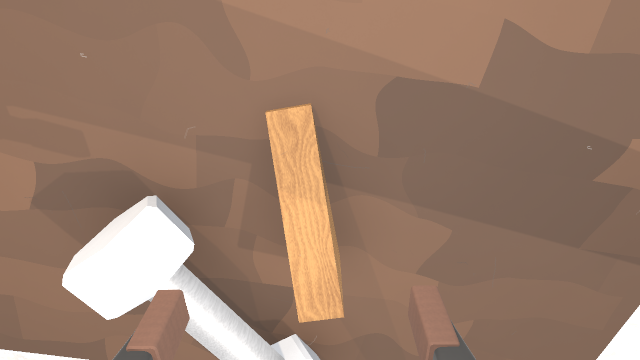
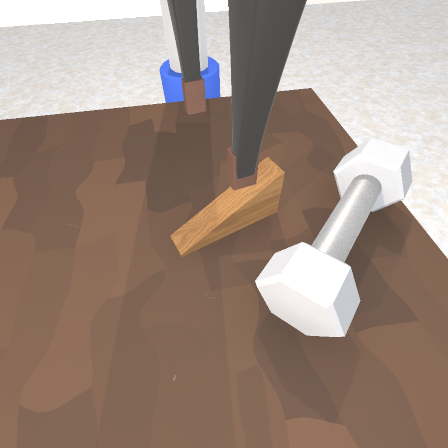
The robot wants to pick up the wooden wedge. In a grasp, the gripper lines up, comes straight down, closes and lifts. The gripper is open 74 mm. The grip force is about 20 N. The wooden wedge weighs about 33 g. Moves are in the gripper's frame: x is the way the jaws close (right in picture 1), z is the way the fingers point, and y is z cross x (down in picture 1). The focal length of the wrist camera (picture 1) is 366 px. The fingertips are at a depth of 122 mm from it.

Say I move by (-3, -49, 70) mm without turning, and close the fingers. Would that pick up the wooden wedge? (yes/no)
no
